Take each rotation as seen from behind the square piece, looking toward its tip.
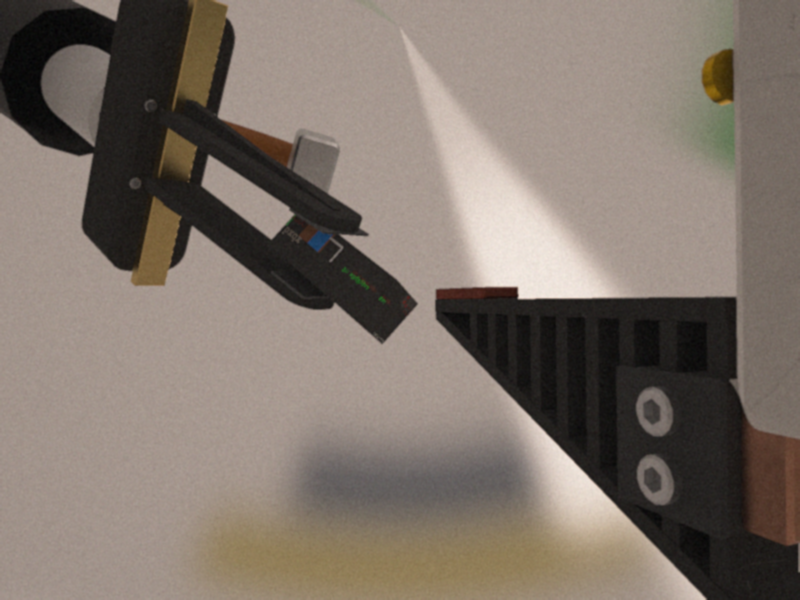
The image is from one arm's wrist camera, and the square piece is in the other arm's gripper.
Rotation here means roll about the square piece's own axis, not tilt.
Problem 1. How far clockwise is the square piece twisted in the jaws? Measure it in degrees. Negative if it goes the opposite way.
-31
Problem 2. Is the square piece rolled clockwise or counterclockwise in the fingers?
counterclockwise
